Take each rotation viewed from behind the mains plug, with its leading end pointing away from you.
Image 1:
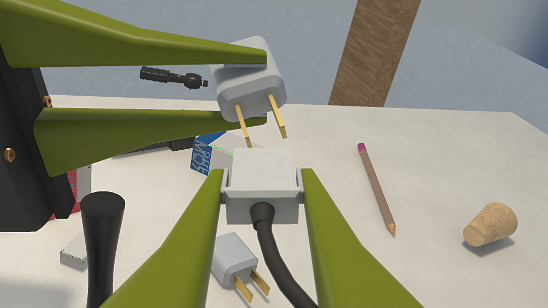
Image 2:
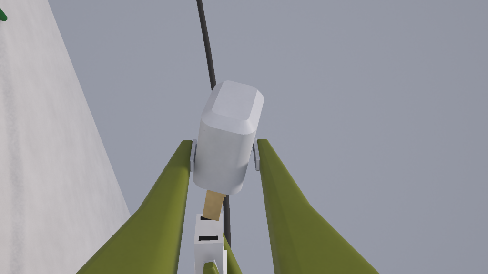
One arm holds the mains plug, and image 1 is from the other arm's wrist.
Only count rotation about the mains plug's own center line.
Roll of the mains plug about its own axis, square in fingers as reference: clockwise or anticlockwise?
Clockwise
